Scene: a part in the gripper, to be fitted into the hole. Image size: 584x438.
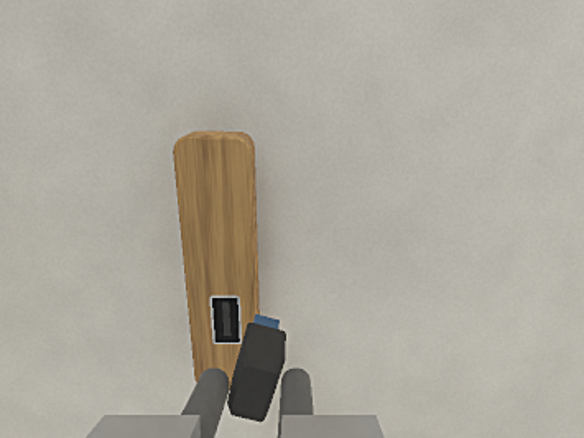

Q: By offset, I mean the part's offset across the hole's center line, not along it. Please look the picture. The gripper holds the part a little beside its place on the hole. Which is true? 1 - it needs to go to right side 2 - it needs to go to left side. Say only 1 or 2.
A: 2
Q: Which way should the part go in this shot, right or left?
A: It should go left.
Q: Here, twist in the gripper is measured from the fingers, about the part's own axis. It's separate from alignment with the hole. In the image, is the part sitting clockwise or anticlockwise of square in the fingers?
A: clockwise
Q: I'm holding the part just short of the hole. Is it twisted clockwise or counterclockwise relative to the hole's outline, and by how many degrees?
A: Clockwise, 16 degrees.
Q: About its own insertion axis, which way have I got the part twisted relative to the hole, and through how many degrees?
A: Clockwise, through 16 degrees.
